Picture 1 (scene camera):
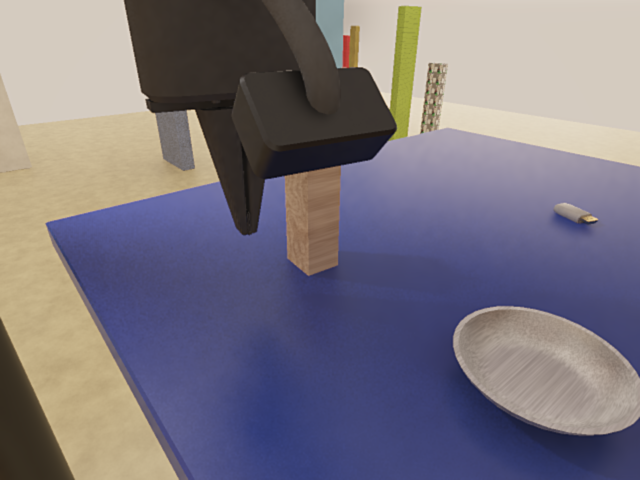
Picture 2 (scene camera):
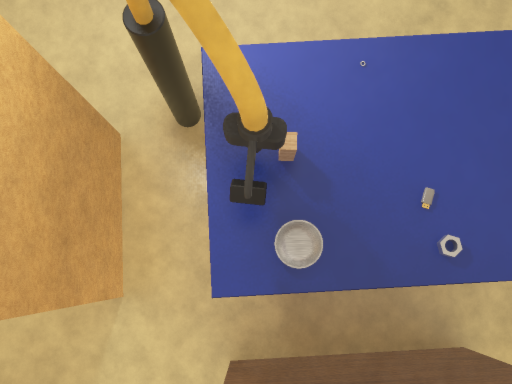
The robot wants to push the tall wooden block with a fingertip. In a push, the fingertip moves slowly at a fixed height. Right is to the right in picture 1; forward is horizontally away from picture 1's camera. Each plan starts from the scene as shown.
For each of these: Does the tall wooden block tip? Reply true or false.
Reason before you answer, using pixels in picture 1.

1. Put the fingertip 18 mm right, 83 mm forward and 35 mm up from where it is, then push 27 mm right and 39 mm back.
Center of mass: (312, 211)
Path: (279, 152) to (309, 166)
The push is 85 mm up, and the edge of the base is 17 mm past the center of mass.
Tipping takes table friction over about 0.2, and most tables have more.
Answer: true

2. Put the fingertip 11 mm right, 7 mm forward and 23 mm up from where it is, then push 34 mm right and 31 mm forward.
Center of mass: (312, 211)
Path: (260, 197) to (308, 183)
The push is 73 mm up, and the edge of the base is 15 mm past the center of mass.
Tipping takes table friction over about 0.2, and most tables have more.
Answer: true
